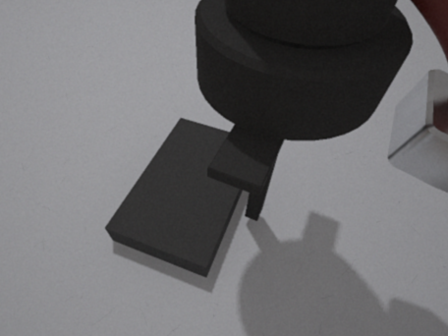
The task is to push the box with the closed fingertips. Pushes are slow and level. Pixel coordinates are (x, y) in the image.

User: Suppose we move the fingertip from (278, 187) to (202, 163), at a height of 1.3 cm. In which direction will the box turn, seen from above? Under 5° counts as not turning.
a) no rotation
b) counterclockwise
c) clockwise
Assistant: b
